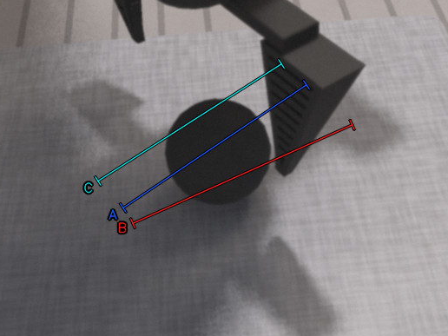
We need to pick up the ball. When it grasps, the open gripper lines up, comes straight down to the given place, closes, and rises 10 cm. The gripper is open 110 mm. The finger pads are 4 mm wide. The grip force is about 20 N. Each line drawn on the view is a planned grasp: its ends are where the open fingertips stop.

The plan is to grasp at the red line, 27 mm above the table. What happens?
A finger catches its edge, and pushes it aside.
